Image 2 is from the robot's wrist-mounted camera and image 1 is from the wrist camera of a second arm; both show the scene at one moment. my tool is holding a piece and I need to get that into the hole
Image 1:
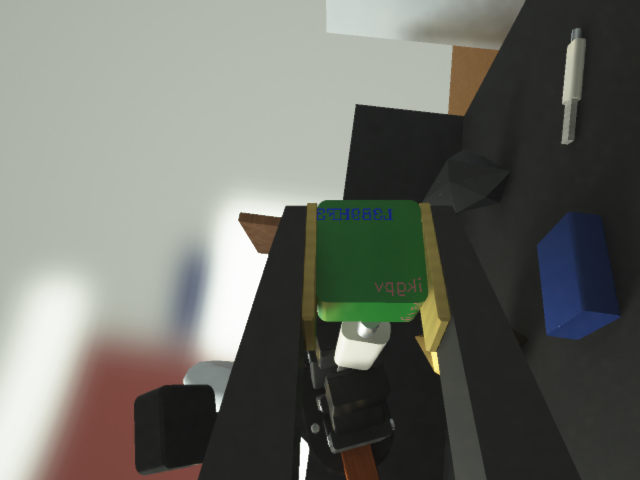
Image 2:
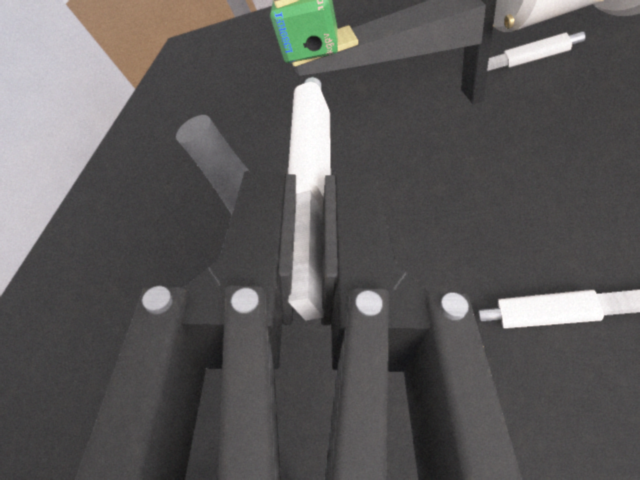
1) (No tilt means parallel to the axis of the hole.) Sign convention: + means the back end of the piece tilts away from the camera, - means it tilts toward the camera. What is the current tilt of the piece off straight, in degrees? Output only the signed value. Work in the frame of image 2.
-2
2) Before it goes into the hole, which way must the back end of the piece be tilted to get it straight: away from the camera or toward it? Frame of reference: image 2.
The back end must be tilted 2° away from the camera.
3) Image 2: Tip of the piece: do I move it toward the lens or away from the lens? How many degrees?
Toward the lens, 2°
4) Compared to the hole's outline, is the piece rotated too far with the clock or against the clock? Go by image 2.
against
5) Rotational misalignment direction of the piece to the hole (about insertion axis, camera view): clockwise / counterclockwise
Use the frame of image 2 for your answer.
counterclockwise
